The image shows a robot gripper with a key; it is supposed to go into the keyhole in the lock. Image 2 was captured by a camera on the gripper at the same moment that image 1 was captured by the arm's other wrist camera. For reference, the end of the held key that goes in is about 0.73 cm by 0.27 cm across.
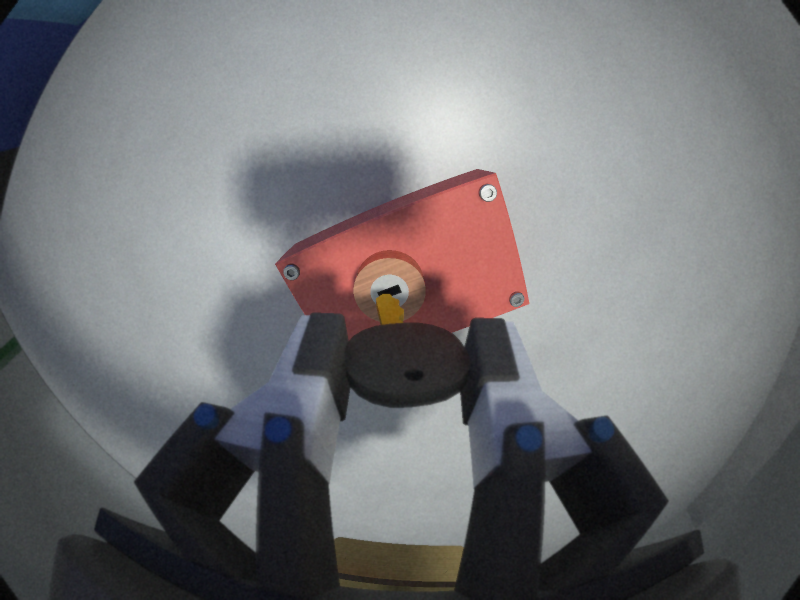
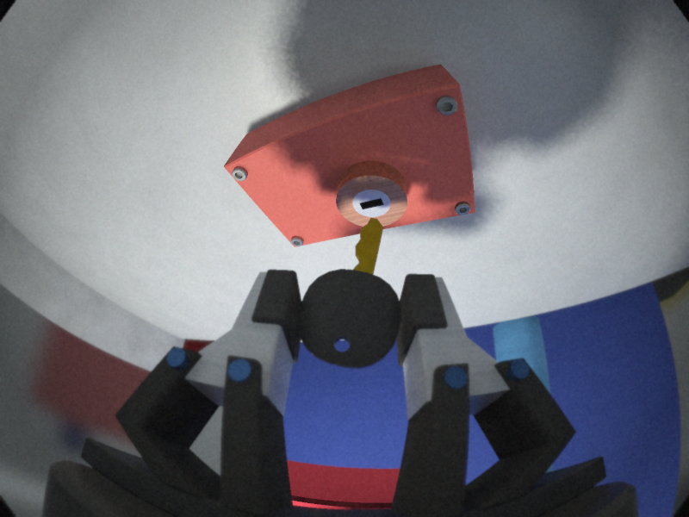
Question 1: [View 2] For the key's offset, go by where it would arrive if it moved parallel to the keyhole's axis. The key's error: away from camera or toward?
Away from the camera.

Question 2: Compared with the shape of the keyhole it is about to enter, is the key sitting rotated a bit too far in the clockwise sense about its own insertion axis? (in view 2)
Yes

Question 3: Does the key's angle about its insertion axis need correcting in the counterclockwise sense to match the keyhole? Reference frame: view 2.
Yes.

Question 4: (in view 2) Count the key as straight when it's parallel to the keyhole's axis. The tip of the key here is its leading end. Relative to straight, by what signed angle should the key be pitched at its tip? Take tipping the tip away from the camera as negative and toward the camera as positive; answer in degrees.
-3°

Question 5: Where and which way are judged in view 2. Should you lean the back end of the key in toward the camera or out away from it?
toward

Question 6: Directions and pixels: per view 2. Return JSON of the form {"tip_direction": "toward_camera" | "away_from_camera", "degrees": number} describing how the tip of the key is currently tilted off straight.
{"tip_direction": "toward_camera", "degrees": 3}

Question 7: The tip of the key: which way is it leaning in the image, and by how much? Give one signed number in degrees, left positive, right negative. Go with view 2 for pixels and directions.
-9°

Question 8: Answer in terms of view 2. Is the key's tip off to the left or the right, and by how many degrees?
The right, 9°

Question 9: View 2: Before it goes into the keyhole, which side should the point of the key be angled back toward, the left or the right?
It should be angled back toward the left.

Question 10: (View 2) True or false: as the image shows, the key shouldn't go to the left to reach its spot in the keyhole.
False

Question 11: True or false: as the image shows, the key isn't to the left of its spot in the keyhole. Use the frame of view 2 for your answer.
True
